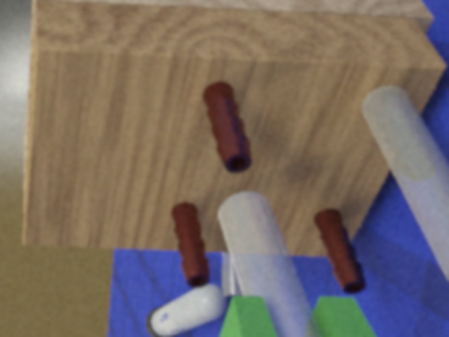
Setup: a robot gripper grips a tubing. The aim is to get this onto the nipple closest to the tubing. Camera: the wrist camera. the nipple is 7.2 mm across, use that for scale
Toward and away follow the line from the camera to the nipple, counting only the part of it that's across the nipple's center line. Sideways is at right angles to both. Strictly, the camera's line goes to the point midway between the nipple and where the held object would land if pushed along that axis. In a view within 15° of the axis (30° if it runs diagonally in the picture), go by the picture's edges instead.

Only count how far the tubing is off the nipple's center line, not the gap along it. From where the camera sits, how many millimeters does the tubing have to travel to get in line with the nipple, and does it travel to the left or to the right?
1.4 mm, to the right
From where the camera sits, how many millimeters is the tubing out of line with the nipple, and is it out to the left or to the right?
1.4 mm, to the left
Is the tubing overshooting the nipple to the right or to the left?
left
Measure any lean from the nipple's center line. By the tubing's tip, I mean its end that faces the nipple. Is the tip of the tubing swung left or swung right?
It's swung left.
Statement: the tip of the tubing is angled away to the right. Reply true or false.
false
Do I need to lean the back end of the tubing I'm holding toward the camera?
No.
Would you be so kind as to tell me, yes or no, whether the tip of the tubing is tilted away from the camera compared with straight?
Yes
